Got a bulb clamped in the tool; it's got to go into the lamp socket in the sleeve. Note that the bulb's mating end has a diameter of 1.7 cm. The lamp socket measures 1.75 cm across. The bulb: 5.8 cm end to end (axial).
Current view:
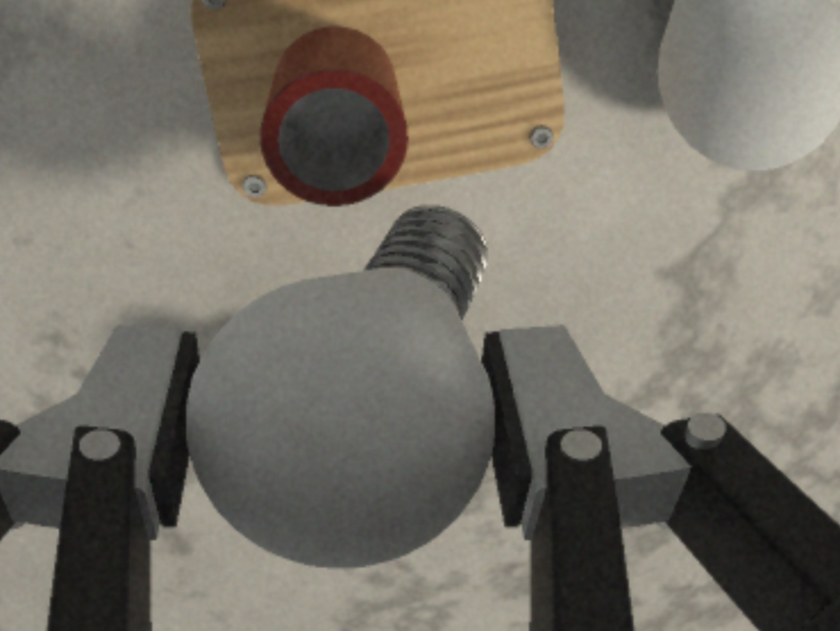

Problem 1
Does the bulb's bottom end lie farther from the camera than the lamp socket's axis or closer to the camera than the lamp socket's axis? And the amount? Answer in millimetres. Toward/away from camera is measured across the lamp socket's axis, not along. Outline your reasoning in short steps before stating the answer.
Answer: Leading end at (440, 244), lamp socket at (333, 140)
Gap along the axis ≈ 4.4 mm
Pushed straight in, it lands at (437, 232)
Its miss has a component of 104.1 px farther from the camera
Scale that way ≈ 5.56 px/mm
Offset = 104.1 / 5.56 = 18.7 mm
=> farther, 18.7 mm
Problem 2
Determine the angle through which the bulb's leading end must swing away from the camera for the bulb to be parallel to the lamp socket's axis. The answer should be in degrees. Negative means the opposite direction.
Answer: 8
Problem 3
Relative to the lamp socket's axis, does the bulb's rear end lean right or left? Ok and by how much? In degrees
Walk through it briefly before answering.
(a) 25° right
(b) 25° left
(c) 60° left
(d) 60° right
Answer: Leading end at (440, 244)
50 mm back along its center line: (303, 483)
If it were straight, that would be at (490, 455)
The difference has a component of 192.1 px left
At about 8.99 px/mm, that's 192.1 / 8.99 = 21.4 mm
Its rear end leans asin(21.4 / 50) = 25° that way, so its leading end points right
=> b
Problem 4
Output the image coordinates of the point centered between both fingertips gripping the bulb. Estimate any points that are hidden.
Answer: (340, 362)
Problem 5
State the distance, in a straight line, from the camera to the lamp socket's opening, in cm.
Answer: 13.0 cm
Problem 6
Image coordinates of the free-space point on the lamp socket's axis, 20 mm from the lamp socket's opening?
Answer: (332, 193)
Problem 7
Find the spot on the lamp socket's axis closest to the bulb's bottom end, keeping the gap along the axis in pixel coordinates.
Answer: (333, 151)
